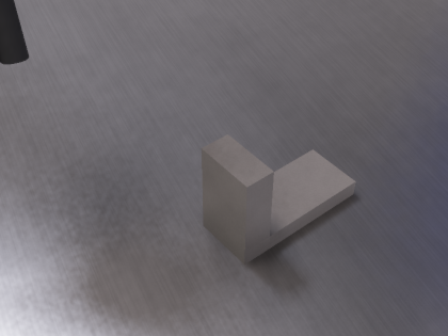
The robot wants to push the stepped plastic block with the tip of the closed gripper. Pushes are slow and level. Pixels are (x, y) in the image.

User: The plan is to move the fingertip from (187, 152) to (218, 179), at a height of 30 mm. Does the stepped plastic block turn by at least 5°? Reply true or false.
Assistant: true
